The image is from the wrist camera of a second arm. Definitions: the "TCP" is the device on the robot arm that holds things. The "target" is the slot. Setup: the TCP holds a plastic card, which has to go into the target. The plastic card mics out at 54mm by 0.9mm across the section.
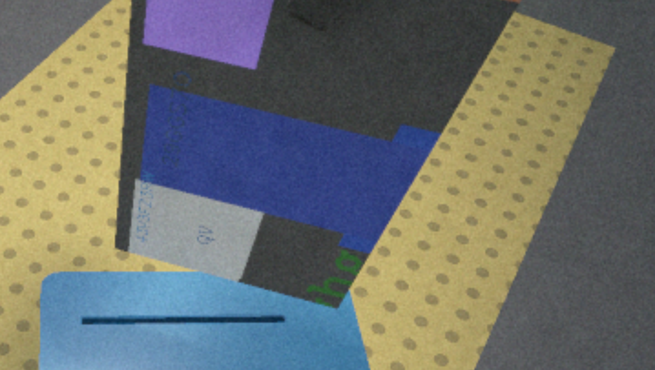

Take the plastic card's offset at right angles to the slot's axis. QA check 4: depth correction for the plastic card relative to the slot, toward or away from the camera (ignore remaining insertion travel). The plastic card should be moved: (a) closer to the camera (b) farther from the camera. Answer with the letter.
b
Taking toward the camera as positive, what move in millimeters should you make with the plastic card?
-1.9 mm
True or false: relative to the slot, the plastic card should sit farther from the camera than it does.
True
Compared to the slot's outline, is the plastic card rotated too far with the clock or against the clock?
with
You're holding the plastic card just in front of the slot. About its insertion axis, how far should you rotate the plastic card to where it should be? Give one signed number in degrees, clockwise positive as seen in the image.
-20°
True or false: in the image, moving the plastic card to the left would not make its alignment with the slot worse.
True
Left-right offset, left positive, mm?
-6.8 mm
